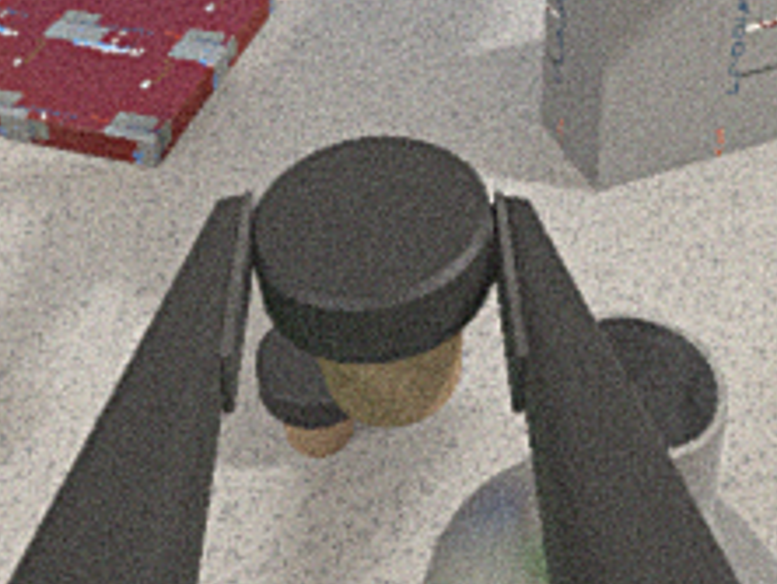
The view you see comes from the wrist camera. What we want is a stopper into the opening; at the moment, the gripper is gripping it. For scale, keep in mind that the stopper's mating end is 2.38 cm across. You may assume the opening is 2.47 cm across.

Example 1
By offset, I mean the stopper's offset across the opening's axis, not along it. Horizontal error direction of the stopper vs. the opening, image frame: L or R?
L
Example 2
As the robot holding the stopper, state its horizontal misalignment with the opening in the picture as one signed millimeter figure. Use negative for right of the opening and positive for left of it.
+36.0 mm
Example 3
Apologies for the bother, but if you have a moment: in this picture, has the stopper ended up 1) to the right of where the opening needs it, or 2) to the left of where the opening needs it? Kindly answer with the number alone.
2
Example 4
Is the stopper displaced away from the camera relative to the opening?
No
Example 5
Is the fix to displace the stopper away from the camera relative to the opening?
Yes
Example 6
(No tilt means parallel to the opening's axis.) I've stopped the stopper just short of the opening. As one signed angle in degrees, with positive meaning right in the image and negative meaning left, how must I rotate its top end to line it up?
5°
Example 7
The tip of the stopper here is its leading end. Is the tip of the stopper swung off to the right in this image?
Yes.
